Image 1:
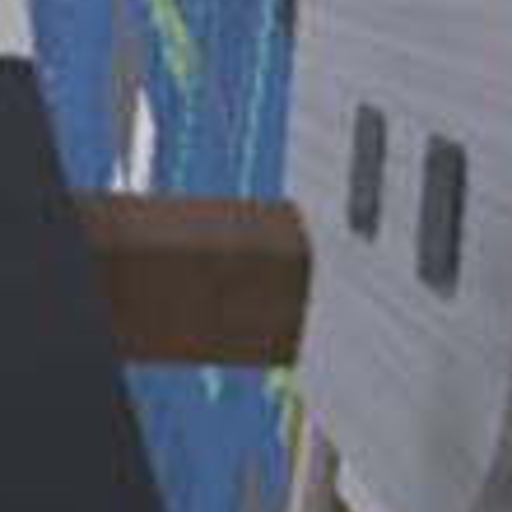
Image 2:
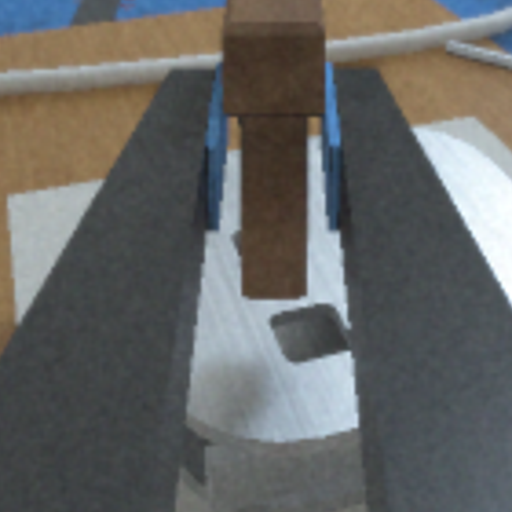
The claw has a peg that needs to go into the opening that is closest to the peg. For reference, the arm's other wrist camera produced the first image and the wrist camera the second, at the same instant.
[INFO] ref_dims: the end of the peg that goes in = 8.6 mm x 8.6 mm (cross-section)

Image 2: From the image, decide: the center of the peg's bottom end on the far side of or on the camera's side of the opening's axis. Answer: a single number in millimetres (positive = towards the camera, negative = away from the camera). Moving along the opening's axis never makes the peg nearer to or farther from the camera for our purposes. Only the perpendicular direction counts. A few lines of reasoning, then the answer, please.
Image 2: tip at (274, 278), opening at (311, 331)
Image 1: tip at (295, 283), opening at (440, 216)
Let g be the gap along the axis, d the offset away from image 2's camera, and s the offset to the right in image 2
s ≈ -4.9 mm
In image 2 it looks 6.3 mm out along the axis: 0.76 g + 0.65 d + 0.01 s = 6.3
In image 1 it looks 8.9 mm out along the axis: 0.96 g + 0.25 d - 0.13 s = 8.9
Solving: g = 8.7 mm, d = -0.4 mm
Final answer: +0.4
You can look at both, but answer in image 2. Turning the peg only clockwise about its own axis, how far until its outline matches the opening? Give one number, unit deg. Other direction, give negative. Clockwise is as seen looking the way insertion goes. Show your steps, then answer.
Across its tip, its midline runs from (241, 278) to (306, 278)
Matched to the opening, that would run from (242, 284) to (305, 271)
So it's rolled about 18° clockwise
Final answer: -18
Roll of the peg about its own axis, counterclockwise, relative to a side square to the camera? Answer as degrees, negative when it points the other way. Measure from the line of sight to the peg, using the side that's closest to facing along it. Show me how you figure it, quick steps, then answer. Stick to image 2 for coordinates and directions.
Across its tip, its midline runs from (241, 278) to (306, 278)
Square to the camera, that would run from (241, 278) to (306, 277)
So it's rolled about 0°
Final answer: 0
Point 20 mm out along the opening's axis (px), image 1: (124, 203)
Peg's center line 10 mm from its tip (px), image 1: (137, 277)
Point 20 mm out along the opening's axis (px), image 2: (312, 201)
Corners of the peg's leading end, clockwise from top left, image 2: (242, 257), (306, 257), (307, 300), (240, 300)
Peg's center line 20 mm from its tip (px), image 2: (274, 142)
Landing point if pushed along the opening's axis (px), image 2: (274, 333)
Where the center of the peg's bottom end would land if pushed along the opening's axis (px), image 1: (428, 287)
